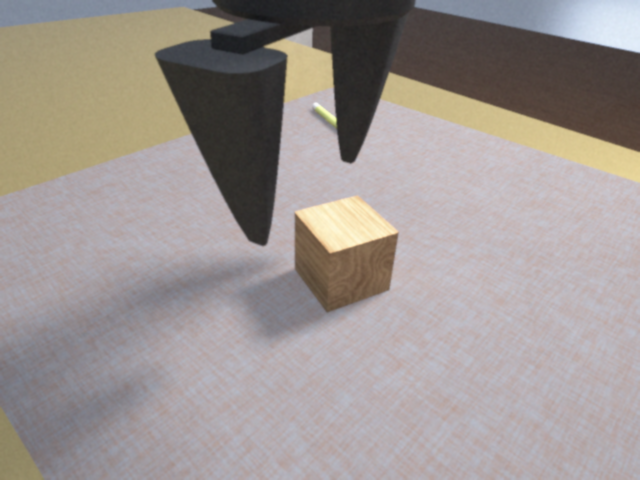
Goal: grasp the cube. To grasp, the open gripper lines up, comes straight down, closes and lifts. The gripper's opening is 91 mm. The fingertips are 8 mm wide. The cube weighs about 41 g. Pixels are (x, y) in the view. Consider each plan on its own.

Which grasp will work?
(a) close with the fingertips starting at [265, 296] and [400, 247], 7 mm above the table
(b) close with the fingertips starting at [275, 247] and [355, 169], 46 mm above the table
(a)

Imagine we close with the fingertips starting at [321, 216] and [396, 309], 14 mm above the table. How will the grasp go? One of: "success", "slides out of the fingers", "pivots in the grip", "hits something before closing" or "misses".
success

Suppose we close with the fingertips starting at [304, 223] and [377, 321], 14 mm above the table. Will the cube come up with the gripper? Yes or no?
Yes

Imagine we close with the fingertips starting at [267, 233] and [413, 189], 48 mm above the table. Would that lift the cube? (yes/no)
no

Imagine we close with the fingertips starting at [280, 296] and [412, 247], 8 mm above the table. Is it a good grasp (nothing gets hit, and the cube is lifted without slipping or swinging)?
Yes.

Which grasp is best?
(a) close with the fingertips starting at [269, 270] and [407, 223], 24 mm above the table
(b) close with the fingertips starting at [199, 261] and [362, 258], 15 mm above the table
(a)

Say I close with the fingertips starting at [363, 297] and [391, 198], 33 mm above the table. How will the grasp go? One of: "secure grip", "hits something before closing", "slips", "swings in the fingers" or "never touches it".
slips

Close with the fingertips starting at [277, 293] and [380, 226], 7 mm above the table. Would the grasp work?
Yes
